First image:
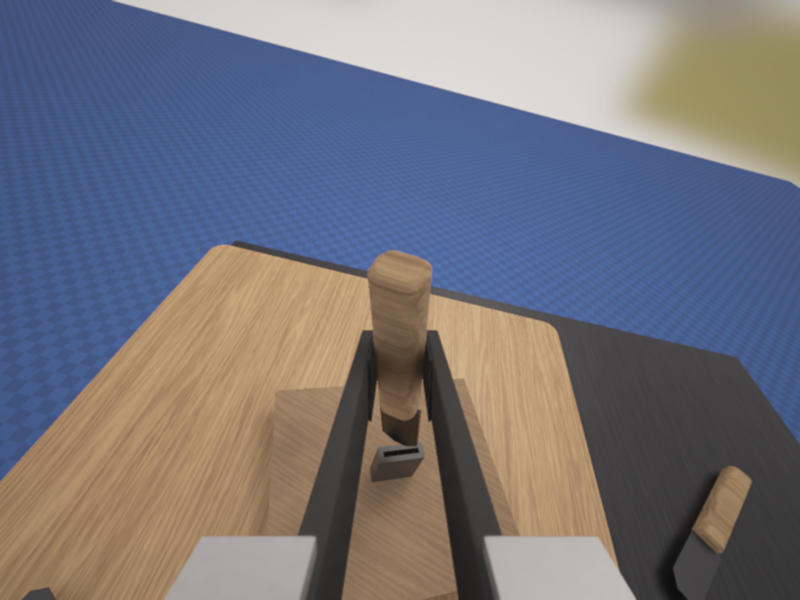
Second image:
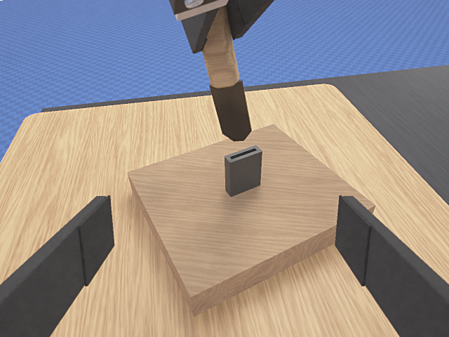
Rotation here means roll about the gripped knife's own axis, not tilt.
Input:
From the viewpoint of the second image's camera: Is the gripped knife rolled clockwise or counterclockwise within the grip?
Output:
Clockwise
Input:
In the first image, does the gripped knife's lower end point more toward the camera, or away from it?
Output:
Away
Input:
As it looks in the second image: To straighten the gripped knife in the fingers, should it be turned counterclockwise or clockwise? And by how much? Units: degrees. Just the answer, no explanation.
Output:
Counterclockwise, 25°
